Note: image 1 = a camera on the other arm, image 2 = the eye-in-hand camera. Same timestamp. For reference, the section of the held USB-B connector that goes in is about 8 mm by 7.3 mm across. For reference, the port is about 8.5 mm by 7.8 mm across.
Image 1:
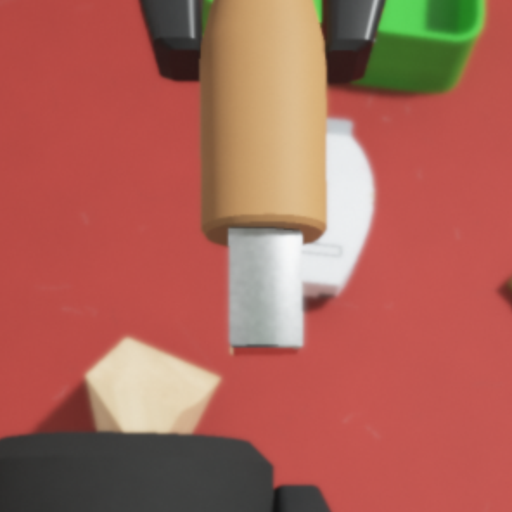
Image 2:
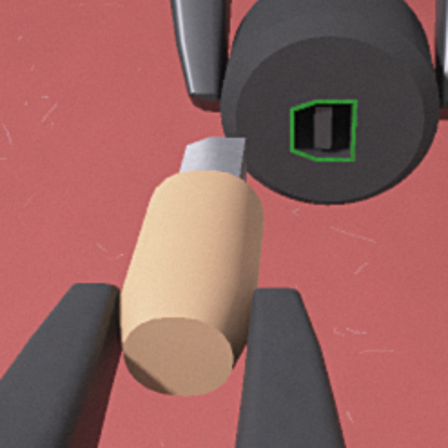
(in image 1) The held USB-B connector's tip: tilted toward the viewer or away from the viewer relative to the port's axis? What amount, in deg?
4° away

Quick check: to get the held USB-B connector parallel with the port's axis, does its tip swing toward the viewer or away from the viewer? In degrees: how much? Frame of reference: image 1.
4° toward

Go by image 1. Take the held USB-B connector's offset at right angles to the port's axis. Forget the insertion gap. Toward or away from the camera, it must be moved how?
Away from the camera

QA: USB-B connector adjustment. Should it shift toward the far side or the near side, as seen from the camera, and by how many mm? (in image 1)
Far side, 1.0 mm

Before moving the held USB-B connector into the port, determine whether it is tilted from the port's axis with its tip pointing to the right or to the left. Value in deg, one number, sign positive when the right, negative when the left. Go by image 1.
+1

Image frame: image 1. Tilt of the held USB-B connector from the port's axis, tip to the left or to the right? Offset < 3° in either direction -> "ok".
ok
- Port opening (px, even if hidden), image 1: [137, 443]
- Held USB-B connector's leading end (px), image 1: [265, 351]
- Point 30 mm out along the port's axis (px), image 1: [140, 160]
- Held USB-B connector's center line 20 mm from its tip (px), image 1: [263, 159]
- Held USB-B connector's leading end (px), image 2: [217, 164]
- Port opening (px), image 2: [322, 130]
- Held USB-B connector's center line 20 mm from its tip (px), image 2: [199, 253]
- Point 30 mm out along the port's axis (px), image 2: [320, 272]
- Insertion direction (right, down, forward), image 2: [0.03, -0.60, 0.80]
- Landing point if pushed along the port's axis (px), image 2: [224, 126]
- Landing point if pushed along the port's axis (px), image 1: [265, 443]
